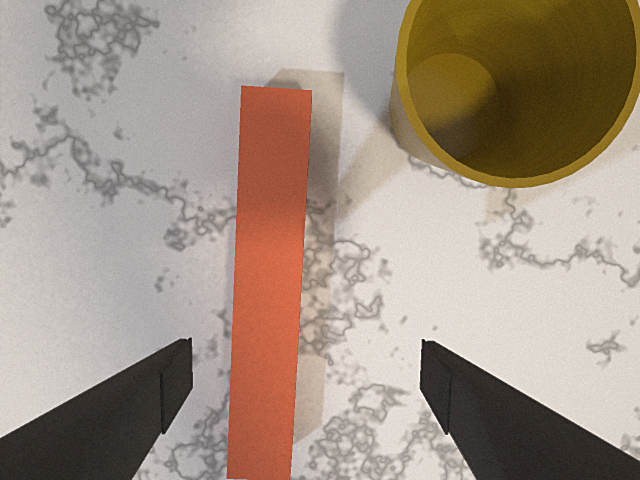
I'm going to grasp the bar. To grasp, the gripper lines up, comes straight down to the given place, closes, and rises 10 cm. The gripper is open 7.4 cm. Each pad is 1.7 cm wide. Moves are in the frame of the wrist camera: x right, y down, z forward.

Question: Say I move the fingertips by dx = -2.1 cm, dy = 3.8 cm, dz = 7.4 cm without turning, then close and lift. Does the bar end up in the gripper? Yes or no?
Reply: Yes
